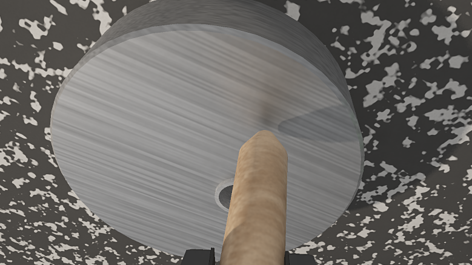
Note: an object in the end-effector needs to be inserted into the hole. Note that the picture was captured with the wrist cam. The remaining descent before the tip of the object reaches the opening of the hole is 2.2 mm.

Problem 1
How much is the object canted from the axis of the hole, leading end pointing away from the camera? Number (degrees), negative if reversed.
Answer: -0.7
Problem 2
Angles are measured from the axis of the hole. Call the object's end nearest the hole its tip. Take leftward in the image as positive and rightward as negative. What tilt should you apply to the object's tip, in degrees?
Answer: 2.2°
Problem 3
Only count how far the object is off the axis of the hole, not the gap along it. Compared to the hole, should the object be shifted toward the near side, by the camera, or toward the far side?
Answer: Toward the far side, 27.5 mm.
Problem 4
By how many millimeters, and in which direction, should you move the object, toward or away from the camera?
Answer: 27.5 mm away from the camera
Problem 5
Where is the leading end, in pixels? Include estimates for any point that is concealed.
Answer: [264, 138]
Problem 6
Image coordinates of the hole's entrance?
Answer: [238, 198]
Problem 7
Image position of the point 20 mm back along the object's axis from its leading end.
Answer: [259, 193]
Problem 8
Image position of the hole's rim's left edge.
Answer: [218, 197]
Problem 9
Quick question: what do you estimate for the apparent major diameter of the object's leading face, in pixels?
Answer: 20
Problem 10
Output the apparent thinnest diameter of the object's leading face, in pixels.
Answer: 16
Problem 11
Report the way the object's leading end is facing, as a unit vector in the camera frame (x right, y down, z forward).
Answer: [0.12, -0.62, 0.77]
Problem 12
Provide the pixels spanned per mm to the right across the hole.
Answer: 3.1
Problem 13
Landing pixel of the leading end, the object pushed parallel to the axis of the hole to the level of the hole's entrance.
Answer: [265, 133]
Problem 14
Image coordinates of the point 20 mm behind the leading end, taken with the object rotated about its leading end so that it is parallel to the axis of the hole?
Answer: [262, 192]
